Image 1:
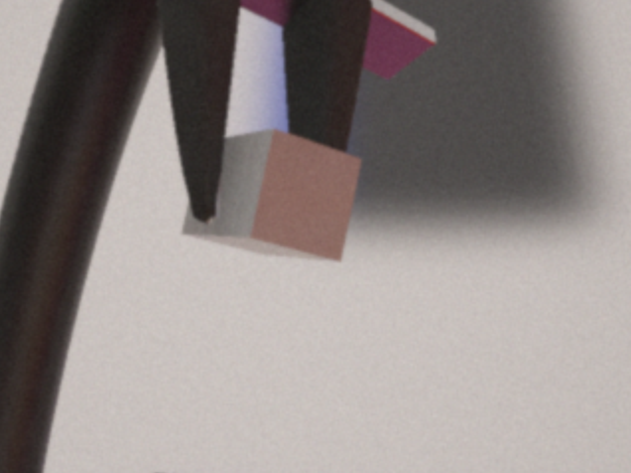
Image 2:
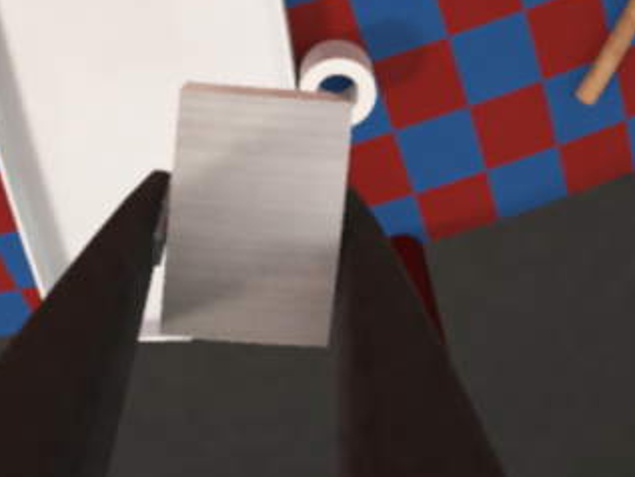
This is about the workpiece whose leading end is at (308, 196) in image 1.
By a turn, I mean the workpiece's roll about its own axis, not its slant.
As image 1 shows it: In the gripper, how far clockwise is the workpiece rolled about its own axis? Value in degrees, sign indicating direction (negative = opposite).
-3.3
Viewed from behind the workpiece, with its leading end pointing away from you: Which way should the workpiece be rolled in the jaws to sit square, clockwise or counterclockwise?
counterclockwise
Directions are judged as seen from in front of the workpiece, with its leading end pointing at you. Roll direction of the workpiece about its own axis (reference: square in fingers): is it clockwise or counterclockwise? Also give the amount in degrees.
counterclockwise, 3.3 degrees
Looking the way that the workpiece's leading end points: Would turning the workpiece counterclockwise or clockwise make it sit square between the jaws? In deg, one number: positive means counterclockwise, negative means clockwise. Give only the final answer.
3.3
